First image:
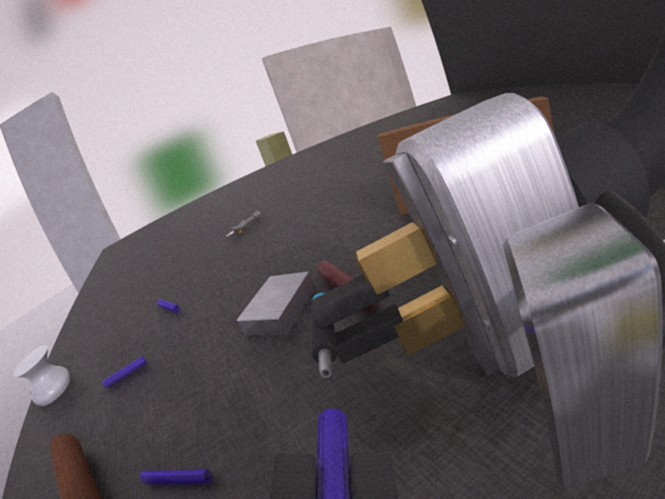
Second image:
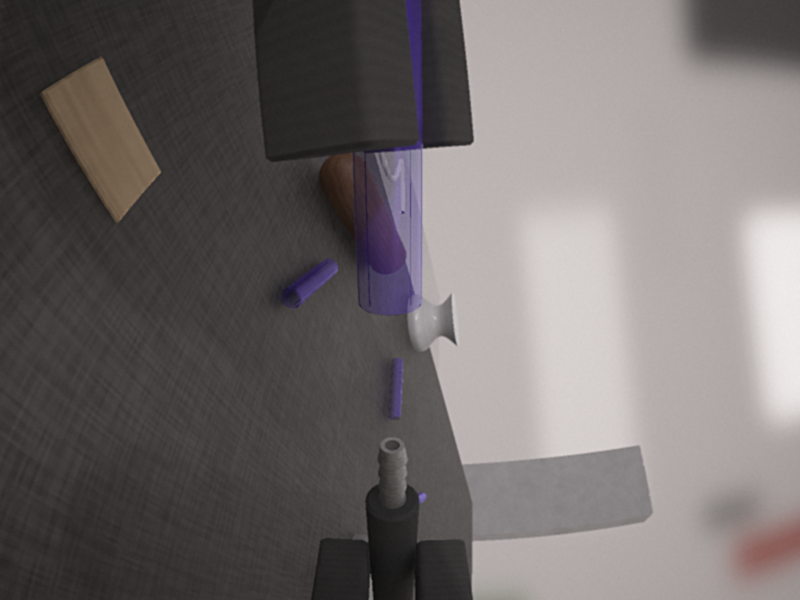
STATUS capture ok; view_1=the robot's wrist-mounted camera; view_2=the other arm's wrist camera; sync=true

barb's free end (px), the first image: (325, 373)
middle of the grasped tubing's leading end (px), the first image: (332, 418)
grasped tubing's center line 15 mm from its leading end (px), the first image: (333, 458)
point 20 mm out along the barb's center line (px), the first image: (328, 410)
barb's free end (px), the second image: (392, 445)
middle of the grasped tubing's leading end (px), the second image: (390, 304)
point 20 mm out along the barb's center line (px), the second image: (392, 327)
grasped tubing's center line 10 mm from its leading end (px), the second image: (388, 220)
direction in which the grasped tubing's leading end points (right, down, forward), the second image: [0.01, 0.93, 0.36]
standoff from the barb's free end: 23.6 mm
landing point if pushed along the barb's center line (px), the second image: (390, 449)
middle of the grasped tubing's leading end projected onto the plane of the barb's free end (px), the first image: (328, 372)

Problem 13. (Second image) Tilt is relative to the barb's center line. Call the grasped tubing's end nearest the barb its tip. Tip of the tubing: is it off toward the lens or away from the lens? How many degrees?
Toward the lens, 3°

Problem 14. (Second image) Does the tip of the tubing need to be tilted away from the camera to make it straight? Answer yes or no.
yes

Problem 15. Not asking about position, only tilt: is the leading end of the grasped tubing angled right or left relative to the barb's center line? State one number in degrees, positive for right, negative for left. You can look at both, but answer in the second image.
1

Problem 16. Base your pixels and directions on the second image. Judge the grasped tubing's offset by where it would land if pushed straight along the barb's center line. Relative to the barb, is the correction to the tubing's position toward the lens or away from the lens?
Away from the lens

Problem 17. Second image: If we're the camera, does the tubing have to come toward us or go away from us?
away from us

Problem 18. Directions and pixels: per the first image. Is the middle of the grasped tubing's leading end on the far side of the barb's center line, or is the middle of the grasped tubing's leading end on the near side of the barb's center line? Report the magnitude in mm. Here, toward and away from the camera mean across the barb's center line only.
0.2 mm to the near side
